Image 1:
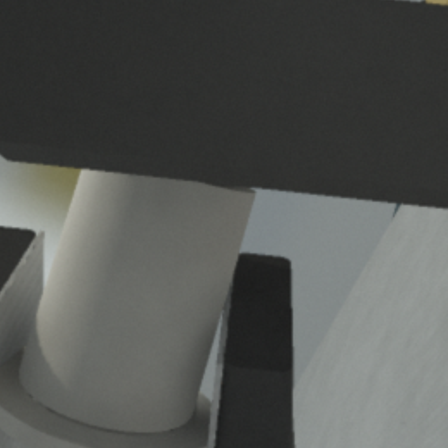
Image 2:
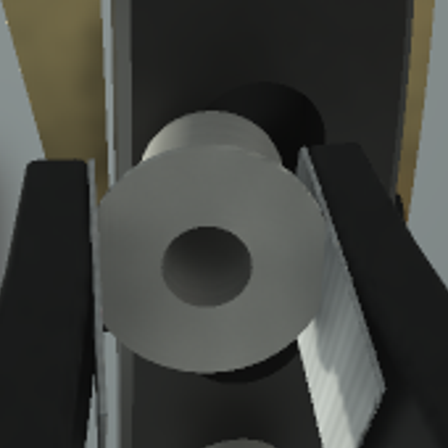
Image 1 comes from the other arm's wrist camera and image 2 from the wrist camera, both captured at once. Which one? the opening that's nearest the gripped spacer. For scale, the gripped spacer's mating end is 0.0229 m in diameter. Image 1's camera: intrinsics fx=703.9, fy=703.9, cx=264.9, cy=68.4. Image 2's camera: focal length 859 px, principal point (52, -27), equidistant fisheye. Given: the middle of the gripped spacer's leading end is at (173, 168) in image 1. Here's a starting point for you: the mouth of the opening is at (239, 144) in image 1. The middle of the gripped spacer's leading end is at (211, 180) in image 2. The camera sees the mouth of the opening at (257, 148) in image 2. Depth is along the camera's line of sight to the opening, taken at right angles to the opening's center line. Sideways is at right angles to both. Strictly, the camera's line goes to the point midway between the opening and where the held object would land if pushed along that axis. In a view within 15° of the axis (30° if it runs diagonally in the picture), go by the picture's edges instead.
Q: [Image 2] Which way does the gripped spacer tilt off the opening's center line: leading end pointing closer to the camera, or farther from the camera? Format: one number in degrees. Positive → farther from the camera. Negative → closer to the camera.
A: 11
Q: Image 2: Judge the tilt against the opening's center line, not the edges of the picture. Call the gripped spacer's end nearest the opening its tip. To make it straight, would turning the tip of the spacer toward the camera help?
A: Yes
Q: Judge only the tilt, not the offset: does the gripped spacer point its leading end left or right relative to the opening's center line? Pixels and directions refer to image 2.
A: right
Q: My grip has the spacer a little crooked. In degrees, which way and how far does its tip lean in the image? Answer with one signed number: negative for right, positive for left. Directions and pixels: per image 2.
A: -6°
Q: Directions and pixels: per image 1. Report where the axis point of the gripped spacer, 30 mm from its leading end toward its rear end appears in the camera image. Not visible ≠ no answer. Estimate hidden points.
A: (106, 393)
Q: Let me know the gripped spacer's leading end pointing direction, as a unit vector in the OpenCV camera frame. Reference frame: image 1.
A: [0.28, -0.96, 0.10]
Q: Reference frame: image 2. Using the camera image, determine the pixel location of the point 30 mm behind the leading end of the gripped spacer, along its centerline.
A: (207, 261)
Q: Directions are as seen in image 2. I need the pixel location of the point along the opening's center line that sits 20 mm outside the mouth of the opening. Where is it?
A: (286, 207)
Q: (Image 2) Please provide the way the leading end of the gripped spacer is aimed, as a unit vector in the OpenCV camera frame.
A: [0.19, -0.11, 0.98]
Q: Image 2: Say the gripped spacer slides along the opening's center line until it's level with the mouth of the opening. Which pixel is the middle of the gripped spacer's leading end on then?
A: (206, 168)
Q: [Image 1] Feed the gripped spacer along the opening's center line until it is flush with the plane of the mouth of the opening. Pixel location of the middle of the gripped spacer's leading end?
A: (177, 134)
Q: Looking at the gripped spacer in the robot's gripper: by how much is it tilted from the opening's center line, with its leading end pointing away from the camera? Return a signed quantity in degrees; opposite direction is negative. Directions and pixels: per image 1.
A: 7
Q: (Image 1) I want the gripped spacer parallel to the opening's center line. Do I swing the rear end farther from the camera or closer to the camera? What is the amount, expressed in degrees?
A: farther, 7°
